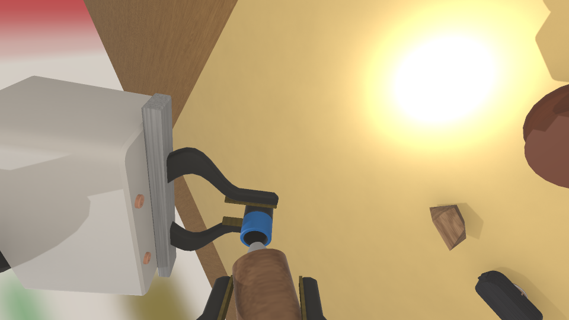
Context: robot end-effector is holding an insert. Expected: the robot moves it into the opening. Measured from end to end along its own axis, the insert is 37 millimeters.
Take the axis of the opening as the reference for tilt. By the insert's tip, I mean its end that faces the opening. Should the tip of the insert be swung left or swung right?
It should be swung right.
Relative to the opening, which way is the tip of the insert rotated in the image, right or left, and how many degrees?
Left, 15 degrees
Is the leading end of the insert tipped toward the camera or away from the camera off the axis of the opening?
Toward
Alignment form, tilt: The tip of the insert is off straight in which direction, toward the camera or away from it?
The tip is off straight by 2° toward the camera.
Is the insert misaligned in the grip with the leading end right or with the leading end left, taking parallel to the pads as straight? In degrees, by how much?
Left, 14°
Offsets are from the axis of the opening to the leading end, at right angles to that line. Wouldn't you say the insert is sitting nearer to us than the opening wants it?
Yes
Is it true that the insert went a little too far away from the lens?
No
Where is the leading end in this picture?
(256, 245)
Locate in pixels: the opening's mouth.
(255, 239)
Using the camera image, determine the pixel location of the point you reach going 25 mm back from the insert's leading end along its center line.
(268, 309)
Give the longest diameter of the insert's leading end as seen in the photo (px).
13 px
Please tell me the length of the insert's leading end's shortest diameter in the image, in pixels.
7 px
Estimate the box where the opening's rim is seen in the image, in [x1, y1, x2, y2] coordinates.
[244, 231, 266, 246]
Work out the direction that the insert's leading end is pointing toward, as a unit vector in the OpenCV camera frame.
[-0.24, -0.61, 0.75]
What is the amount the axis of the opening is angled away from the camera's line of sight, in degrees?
52°
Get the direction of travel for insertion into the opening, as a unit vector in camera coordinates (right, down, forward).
[0.01, -0.57, 0.82]
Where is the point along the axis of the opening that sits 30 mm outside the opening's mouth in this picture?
(246, 312)
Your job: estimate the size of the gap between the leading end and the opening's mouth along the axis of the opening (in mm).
4.9 mm
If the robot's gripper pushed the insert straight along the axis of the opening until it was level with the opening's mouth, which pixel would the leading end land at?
(257, 236)
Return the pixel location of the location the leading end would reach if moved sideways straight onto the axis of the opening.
(254, 248)
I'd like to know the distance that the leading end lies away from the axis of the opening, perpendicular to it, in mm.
2.1 mm
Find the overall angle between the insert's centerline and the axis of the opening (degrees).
15°
